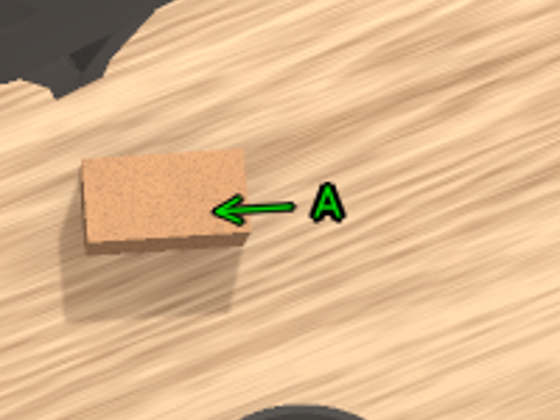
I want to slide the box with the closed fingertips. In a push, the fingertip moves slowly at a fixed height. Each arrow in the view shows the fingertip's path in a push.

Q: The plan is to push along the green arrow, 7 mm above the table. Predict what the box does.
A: It slides along with almost no turn.
